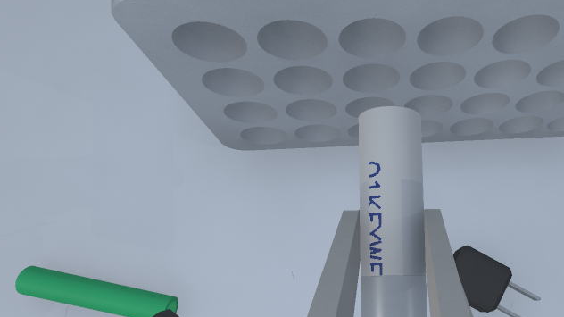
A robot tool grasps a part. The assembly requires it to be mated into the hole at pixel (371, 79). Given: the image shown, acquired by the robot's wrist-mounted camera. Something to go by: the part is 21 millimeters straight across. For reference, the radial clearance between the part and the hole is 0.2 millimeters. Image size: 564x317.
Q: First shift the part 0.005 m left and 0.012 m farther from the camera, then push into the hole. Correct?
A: Not yet. Tilt the part's tail end 3 degrees right and 3 degrees closer to the camera, pivoting on its tip. Then make that move, and guide it straight in.
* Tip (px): (389, 117)
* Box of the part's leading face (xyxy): [358, 105, 420, 127]
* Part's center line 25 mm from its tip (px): (391, 190)
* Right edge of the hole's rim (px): (400, 77)
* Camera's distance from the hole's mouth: 17.5 cm
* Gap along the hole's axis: 0.021 m
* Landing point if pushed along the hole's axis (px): (385, 60)
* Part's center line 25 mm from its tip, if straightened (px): (395, 189)
